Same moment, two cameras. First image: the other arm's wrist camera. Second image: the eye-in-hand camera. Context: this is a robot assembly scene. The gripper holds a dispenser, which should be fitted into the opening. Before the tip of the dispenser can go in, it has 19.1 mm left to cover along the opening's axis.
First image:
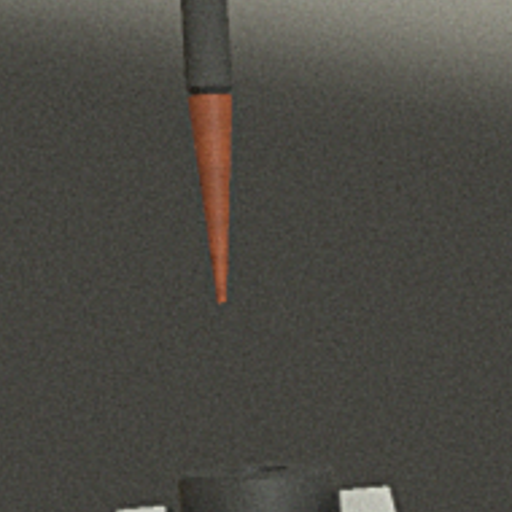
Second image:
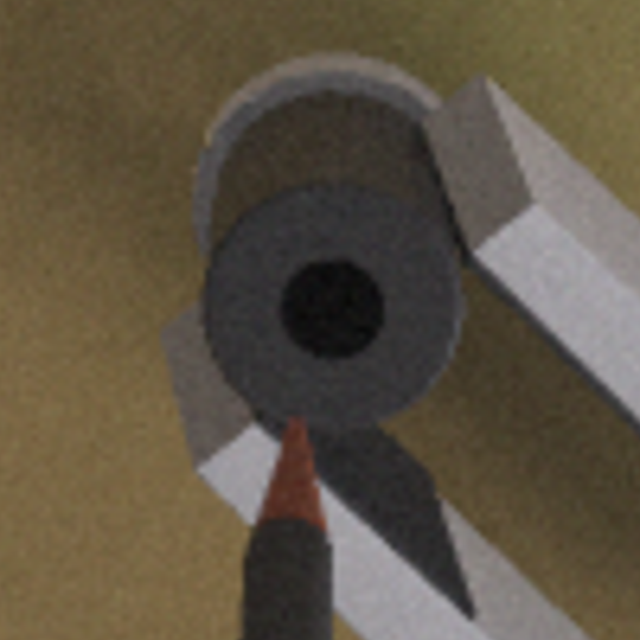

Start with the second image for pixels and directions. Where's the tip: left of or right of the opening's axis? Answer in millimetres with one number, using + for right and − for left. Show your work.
Tip at (295, 424), opening at (331, 309)
Gap along the axis ≈ 19.1 mm
Pushed straight in, it lands at (300, 333)
Its miss has a component of 30.8 px left
Scale that way ≈ 14.71 px/mm
Offset = 30.8 / 14.71 = 2.1 mm
Answer: -2.1

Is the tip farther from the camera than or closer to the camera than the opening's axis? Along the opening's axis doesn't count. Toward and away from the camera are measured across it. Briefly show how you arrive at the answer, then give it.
The second image: tip at (295, 424), opening at (331, 309)
The first image: tip at (221, 302), opening at (255, 469)
Let g be the gap along the axis, d the offset away from the second image's camera, and s the offset to the right in the second image
s ≈ -2.1 mm
In the second image it looks 7.4 mm out along the axis: 0.3 g + 0.95 d + 0.01 s = 7.4
In the first image it looks 19.1 mm out along the axis: 1.0 g - 0.06 d - 0.06 s = 19.1
Solving: g = 19.1 mm, d = 1.8 mm
Answer: Farther

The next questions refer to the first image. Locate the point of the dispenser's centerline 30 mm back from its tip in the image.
(206, 36)

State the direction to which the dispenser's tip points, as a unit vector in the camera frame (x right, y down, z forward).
[0.06, 1.00, 0.02]

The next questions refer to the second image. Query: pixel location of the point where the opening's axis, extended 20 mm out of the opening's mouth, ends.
(329, 403)

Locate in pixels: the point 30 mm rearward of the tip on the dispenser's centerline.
(287, 593)

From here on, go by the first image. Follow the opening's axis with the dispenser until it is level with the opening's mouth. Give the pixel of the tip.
(231, 470)
